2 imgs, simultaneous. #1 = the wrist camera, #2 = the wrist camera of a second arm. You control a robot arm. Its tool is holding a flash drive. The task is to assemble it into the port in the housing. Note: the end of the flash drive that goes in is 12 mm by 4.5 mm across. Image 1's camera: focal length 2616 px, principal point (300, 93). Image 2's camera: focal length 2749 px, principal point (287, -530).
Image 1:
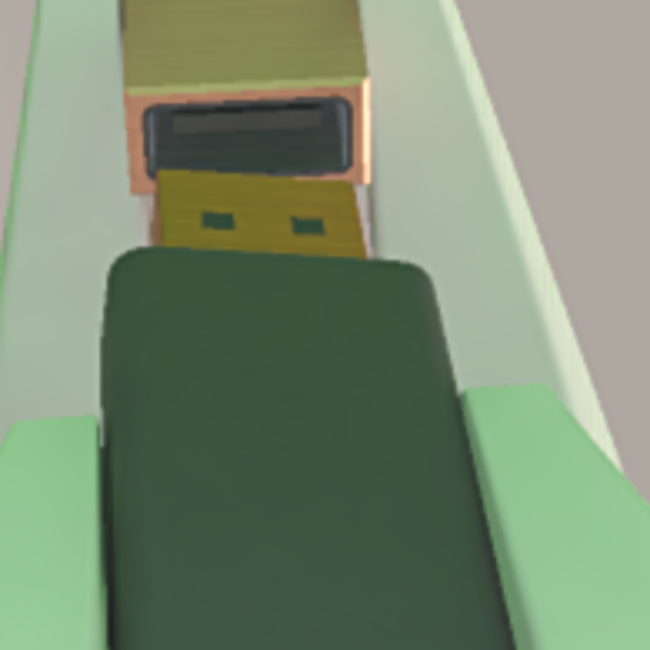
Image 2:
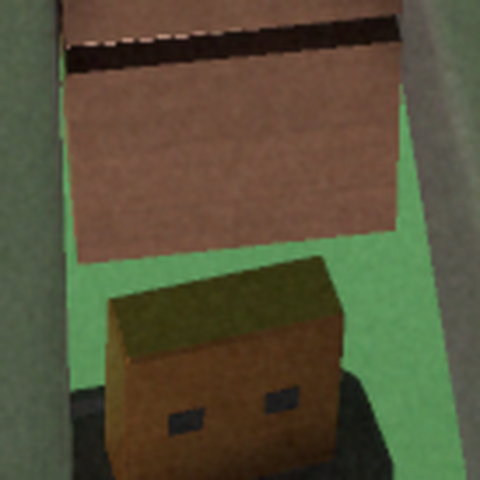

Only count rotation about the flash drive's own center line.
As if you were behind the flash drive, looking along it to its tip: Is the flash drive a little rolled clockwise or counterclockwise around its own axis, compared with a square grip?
Clockwise
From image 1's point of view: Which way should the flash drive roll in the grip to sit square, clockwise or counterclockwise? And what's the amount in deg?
Counterclockwise, 9 deg
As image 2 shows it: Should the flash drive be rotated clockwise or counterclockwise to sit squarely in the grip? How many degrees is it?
Clockwise, 9 deg
